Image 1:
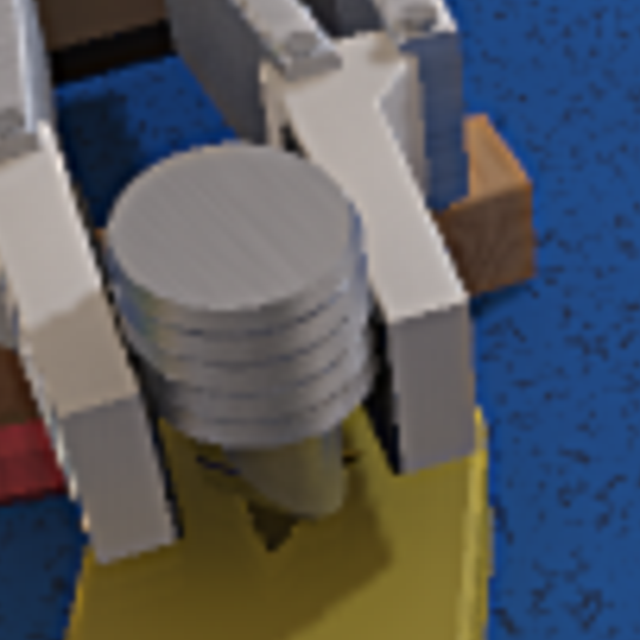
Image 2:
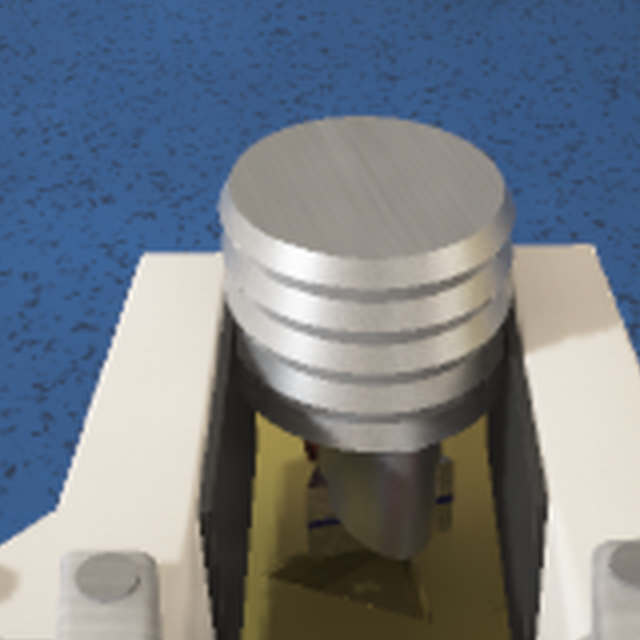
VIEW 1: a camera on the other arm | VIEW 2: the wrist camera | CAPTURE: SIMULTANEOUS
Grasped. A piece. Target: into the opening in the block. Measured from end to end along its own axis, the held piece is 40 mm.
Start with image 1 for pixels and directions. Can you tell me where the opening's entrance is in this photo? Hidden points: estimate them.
(281, 484)
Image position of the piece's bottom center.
(277, 480)
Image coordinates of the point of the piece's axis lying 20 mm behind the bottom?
(254, 358)
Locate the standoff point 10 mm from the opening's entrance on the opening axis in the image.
(271, 426)
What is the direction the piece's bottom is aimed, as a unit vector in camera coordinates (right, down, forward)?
[0.09, 0.58, 0.81]
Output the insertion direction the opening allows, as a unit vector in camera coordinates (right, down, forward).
[0.08, 0.59, 0.80]
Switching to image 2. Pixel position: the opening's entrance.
(363, 562)
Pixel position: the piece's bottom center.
(369, 519)
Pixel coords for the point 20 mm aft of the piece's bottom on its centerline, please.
(367, 363)
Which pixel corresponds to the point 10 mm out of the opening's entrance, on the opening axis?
(361, 491)
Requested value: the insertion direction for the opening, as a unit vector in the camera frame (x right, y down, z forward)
[0.02, 0.86, 0.51]
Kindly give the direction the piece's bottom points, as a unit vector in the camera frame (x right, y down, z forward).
[0.01, 0.86, 0.50]
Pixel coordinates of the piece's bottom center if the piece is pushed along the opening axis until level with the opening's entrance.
(370, 545)
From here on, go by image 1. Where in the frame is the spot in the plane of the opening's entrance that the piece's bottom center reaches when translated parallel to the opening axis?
(281, 501)
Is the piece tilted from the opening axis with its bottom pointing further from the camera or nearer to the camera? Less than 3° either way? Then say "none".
none
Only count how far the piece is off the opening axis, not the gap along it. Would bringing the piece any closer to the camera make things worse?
Yes
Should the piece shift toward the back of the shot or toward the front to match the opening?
Toward the back
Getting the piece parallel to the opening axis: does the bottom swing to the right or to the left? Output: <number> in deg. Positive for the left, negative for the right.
+0.5
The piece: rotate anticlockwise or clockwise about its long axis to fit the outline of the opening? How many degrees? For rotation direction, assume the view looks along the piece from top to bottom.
37.6° clockwise
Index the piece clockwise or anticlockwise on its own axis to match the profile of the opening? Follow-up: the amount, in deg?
37.6° clockwise
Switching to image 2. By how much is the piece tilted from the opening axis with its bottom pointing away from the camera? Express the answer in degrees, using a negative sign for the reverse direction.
-0.6
